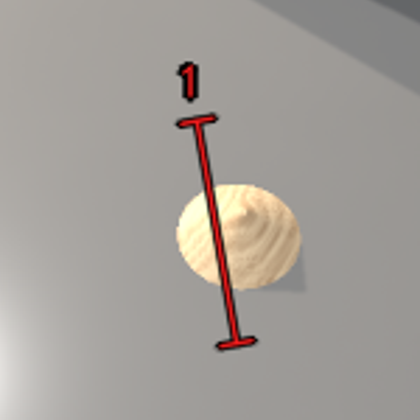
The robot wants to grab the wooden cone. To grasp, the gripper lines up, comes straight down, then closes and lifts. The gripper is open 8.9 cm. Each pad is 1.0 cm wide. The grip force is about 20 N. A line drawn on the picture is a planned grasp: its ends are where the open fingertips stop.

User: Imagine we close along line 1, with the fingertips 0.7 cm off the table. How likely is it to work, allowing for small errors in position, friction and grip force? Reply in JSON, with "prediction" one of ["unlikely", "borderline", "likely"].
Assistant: {"prediction": "unlikely"}
